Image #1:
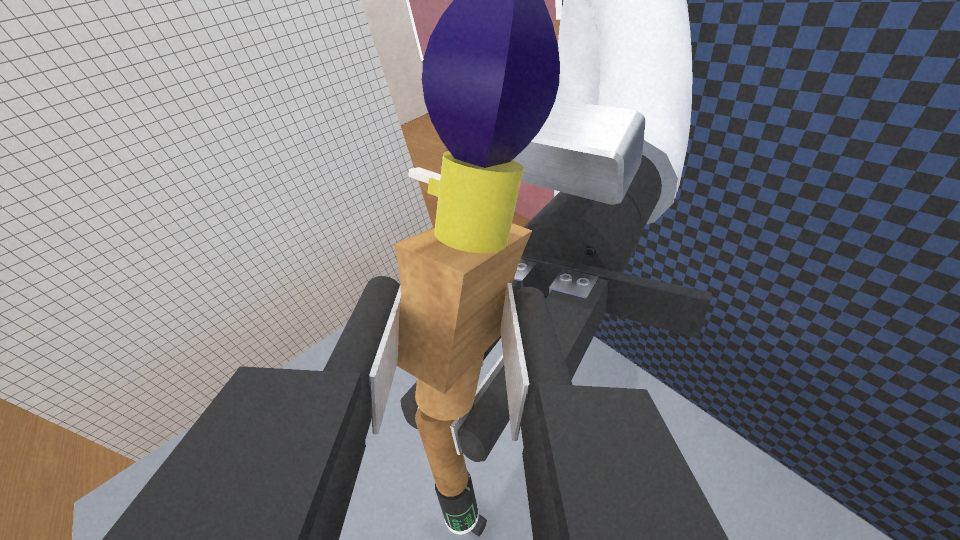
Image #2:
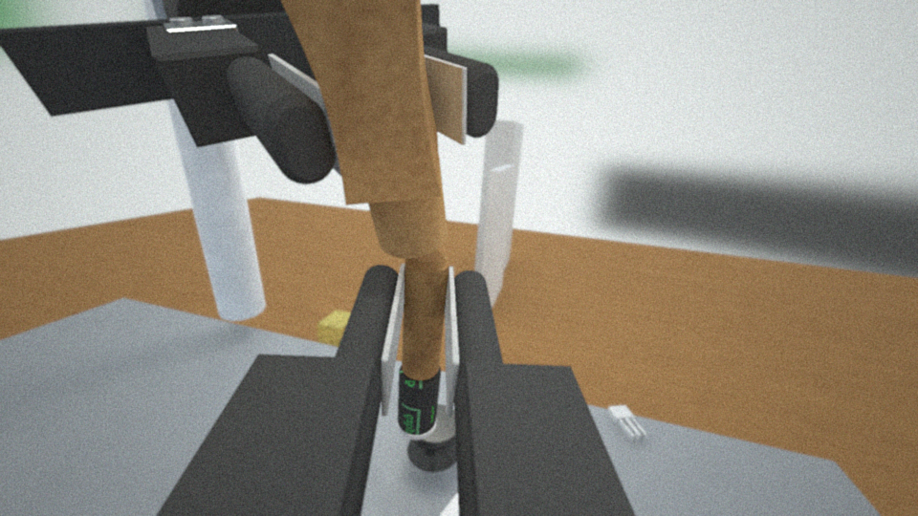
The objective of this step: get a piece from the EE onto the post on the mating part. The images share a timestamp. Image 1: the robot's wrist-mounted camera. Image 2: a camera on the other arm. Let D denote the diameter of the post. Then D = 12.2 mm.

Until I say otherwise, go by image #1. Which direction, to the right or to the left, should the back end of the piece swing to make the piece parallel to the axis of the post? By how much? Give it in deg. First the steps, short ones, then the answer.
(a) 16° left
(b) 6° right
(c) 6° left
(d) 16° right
Leading end at [444, 396]
50 mm back along its center line: [469, 248]
If it were straight, that would be at [411, 255]
The difference has a component of 58.8 px to the right
At about 4.28 px/mm, that's 58.8 / 4.28 = 13.7 mm
Its back end leans asin(13.7 / 50) = 16° that way, so its leading end points to the left
Answer: a

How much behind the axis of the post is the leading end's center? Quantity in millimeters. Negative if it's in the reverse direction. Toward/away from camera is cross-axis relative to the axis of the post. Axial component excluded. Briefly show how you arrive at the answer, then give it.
Image #1: leading end at [444, 396], post at [433, 410]
Image #2: leading end at [413, 236], post at [428, 254]
Let g be the gap along the axis, d the offset away from image #1's camera, and s the offset to the right in image #1
s ≈ 4.4 mm
In image #1 it looks 2.6 mm out along the axis: 0.62 g + 0.79 d - 0.02 s = 2.6
In image #2 it looks 4.4 mm out along the axis: 0.88 g - 0.31 d - 0.36 s = 4.4
Solving: g = 6.3 mm, d = -1.5 mm
Answer: -1.5
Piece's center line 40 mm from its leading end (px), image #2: [380, 63]
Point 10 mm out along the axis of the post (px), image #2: [430, 220]
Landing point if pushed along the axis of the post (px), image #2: [412, 257]
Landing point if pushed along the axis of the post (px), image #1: [447, 409]

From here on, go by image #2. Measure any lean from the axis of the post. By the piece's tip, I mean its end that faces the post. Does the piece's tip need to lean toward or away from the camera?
It needs to lean toward the camera.

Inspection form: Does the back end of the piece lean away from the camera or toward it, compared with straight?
The back end leans 12° toward the camera.
